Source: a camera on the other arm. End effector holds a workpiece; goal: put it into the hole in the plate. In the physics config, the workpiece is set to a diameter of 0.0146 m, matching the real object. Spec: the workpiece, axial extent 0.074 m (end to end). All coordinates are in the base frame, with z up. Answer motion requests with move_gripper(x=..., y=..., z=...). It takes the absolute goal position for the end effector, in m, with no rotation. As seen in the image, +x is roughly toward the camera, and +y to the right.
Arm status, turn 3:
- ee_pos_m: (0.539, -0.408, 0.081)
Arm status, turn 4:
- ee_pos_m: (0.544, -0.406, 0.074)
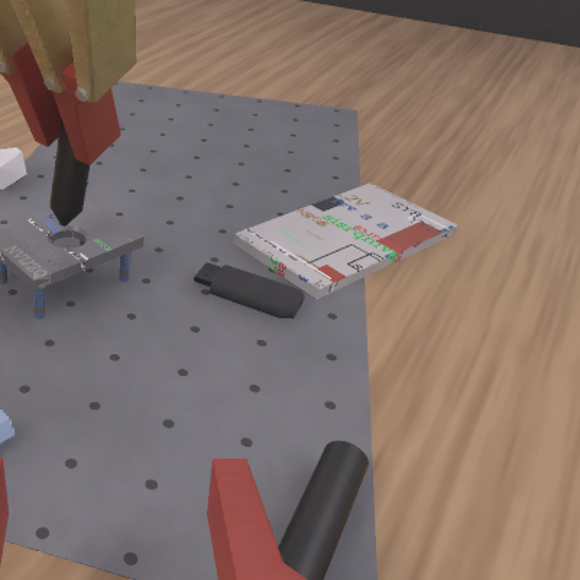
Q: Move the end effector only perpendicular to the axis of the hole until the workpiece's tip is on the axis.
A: move_gripper(x=0.540, y=-0.404, z=0.074)
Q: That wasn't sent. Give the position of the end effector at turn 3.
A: (0.539, -0.408, 0.081)
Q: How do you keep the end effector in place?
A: move_gripper(x=0.544, y=-0.406, z=0.074)
